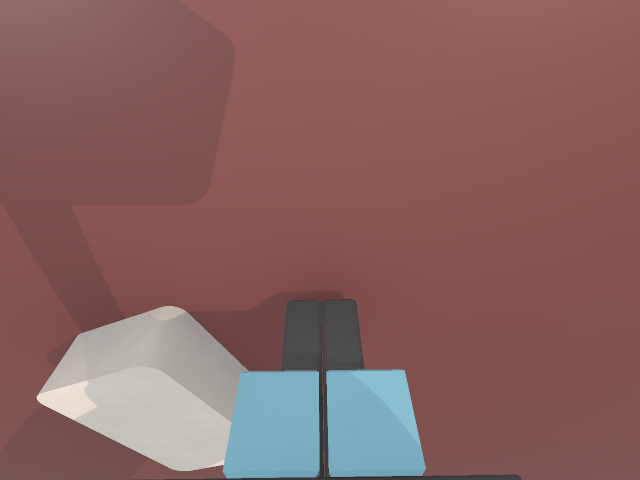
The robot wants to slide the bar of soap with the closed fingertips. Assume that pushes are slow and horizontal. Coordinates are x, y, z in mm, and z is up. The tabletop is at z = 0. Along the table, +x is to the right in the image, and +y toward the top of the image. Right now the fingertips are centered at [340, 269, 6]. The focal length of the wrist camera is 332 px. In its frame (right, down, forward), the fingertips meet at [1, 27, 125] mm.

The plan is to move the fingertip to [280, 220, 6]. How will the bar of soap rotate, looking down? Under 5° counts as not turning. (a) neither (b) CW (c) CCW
a

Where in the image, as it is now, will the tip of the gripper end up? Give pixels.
[194, 380]

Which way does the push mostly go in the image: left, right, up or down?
left

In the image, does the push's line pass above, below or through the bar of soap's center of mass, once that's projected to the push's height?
Through it

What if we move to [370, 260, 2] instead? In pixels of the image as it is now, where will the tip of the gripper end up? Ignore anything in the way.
[397, 318]

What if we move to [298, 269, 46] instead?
[175, 423]

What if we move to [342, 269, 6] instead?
[327, 311]
